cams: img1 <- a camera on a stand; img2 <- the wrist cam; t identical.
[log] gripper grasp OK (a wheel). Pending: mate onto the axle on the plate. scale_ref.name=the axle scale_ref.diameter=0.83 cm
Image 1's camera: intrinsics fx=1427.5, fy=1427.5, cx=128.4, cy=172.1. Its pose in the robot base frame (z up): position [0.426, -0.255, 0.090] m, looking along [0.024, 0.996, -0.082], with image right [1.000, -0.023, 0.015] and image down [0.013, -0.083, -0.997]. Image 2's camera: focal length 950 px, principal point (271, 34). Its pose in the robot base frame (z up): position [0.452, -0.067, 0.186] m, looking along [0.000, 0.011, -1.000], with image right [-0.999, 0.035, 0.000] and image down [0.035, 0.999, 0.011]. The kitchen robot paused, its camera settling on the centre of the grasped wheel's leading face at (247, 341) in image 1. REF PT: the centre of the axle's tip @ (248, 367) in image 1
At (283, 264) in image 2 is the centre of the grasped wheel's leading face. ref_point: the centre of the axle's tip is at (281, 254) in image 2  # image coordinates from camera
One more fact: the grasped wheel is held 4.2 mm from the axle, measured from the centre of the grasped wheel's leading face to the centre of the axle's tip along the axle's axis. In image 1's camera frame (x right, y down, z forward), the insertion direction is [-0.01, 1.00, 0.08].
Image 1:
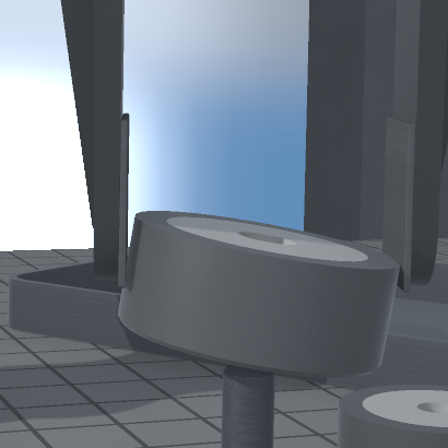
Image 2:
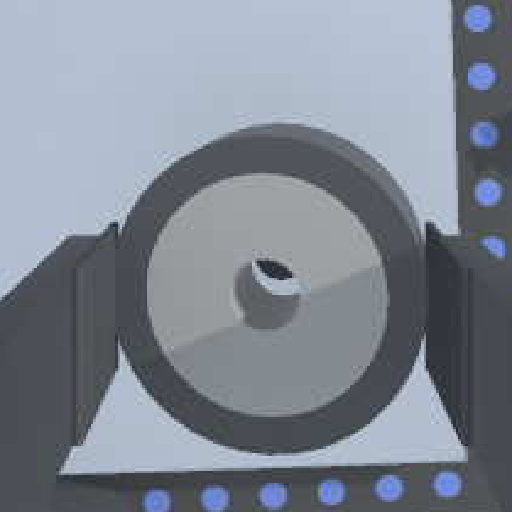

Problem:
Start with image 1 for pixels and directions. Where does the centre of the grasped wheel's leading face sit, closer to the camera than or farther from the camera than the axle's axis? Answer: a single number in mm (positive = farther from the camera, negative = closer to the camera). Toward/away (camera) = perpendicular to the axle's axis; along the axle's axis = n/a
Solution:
0
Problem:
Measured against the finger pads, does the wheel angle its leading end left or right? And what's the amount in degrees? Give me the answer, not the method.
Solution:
9.0 degrees left
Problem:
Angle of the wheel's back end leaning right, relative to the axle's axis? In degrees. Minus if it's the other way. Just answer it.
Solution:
+9.0
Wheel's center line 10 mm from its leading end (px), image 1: (259, 279)
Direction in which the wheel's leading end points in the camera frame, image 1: [-0.17, 0.98, 0.09]
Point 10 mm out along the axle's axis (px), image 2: (282, 271)
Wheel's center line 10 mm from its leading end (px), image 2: (272, 281)
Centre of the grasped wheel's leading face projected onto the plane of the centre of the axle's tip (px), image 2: (282, 257)
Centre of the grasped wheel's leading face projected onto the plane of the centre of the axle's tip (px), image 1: (247, 366)
